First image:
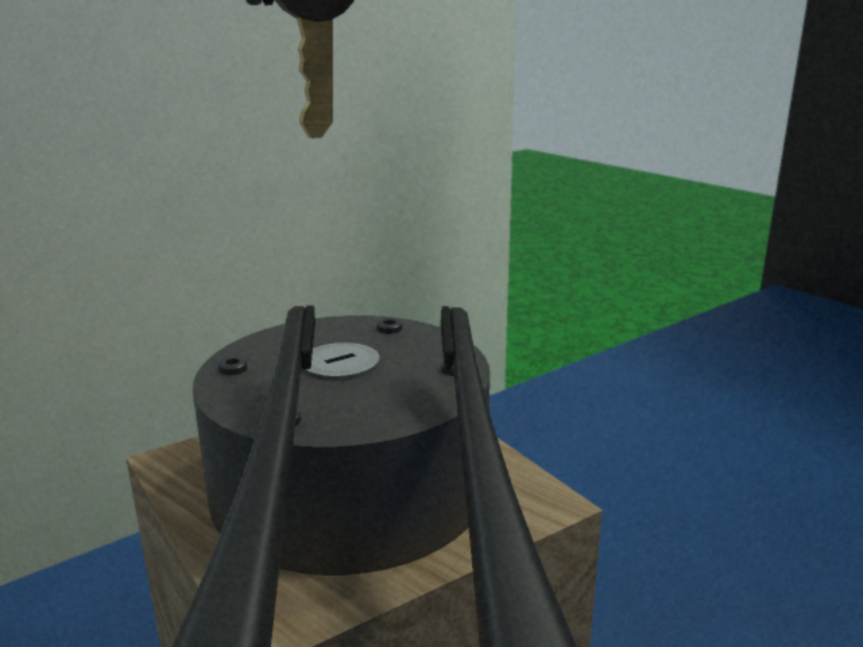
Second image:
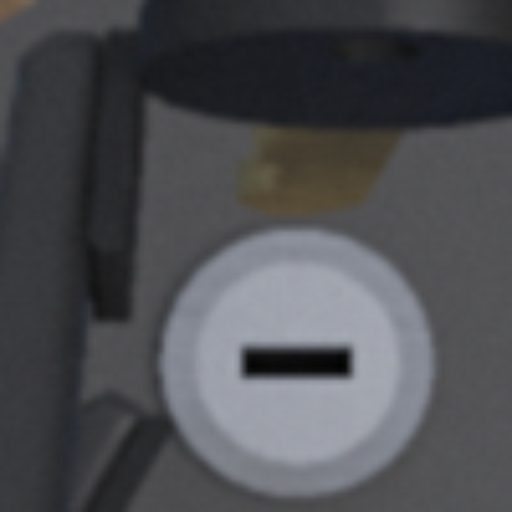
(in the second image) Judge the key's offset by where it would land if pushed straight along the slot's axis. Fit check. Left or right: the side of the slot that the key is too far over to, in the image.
Left
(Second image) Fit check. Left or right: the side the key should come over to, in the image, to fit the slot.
Right
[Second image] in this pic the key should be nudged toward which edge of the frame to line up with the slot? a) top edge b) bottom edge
b
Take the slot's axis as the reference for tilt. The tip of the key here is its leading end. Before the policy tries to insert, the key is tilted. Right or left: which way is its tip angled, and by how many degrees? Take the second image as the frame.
Left, 4 degrees
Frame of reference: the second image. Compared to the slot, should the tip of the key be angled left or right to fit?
Right.
